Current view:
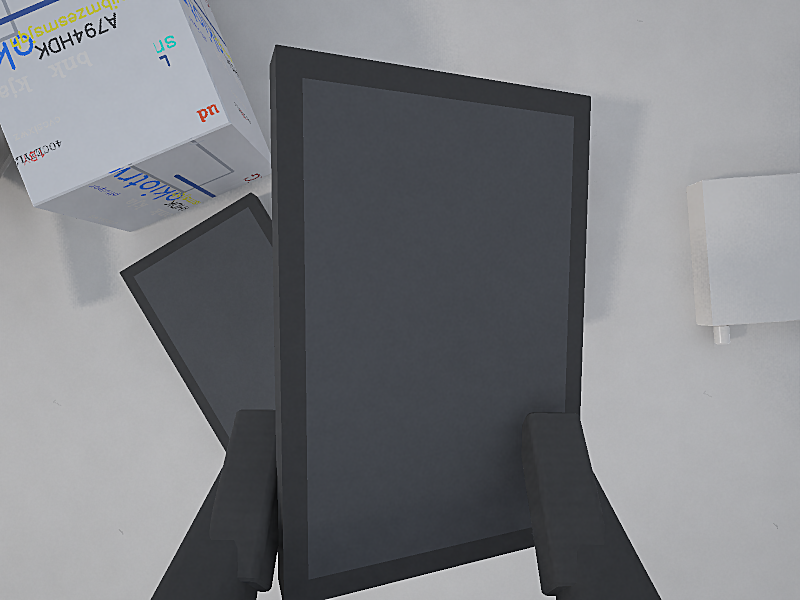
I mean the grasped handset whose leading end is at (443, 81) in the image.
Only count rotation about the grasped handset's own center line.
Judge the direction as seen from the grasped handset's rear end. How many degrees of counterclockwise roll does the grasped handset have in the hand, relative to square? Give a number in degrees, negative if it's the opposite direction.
-22
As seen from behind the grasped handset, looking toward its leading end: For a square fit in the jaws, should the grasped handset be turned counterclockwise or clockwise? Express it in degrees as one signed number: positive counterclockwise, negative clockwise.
+22
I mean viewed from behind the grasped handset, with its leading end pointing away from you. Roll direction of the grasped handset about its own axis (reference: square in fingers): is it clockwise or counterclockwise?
Clockwise
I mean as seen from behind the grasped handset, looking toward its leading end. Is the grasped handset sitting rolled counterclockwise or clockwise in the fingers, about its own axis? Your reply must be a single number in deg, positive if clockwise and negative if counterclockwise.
+22
